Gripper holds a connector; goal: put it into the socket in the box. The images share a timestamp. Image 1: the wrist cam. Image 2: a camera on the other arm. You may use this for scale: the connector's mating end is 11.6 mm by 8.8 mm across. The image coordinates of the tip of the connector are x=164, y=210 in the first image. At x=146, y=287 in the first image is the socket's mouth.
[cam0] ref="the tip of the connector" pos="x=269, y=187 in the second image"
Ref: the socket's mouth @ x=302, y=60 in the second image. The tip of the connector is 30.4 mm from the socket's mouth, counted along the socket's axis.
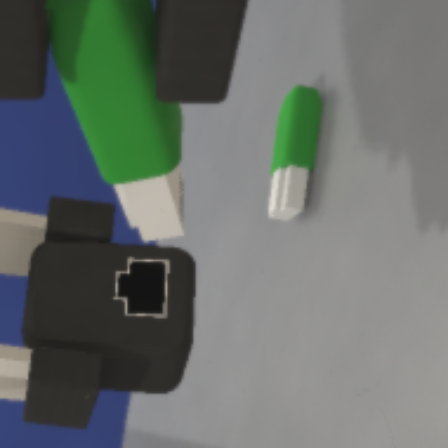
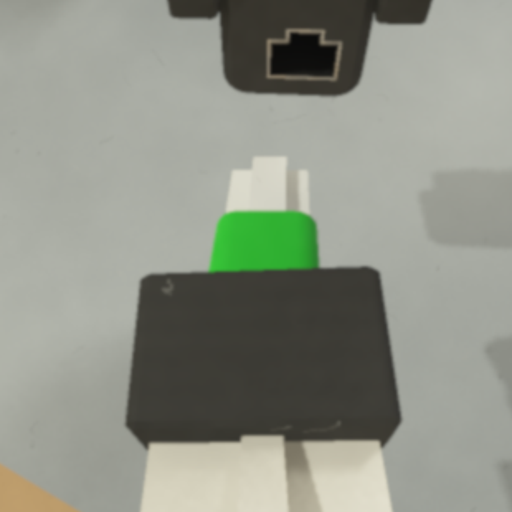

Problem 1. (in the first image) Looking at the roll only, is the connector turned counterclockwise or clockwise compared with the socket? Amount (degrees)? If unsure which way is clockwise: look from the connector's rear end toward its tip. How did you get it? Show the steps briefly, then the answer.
Across its tip, its midline runs from x=138, y=215 to x=191, y=205
Matched to the socket, that would run from x=138, y=214 to x=191, y=206
So it's rolled about 2° counterclockwise
=> counterclockwise, 2°

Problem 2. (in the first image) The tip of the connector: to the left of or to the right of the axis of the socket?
right

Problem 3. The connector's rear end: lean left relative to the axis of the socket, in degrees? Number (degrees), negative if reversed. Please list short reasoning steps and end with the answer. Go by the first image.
Tip at x=164, y=210
30 mm back along its center line: x=115, y=66
If it were straight, that would be at x=190, y=63
The difference has a component of 74.1 px left
At about 7.68 px/mm, that's 74.1 / 7.68 = 9.6 mm
Its rear end leans asin(9.6 / 30) = 19° that way, so its tip points right
=> 19

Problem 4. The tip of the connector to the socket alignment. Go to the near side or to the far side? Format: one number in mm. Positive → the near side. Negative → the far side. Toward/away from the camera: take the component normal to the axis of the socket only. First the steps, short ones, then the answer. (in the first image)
The first image: tip at x=164, y=210, socket at x=146, y=287
The second image: tip at x=269, y=187, socket at x=302, y=60
Let g be the gap along the axis, d the offset away from the first image's camera, and s the offset to the right in the first image
s ≈ 0.8 mm
In the first image it looks 12.7 mm out along the axis: 0.53 g + 0.85 d = 12.7
In the second image it looks -4.2 mm across the axis (right is positive): 0.99 d - 0.12 s = -4.2
Solving: g = 30.6 mm, d = -4.1 mm
=> -4.1
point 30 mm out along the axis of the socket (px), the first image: x=163, y=191
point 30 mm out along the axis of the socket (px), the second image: x=296, y=185
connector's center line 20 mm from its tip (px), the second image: x=265, y=267
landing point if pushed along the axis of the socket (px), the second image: x=280, y=61
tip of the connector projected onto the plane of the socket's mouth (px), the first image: x=147, y=305

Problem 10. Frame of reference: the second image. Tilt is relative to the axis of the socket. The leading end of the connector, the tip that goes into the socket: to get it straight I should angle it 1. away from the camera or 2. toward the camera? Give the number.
2
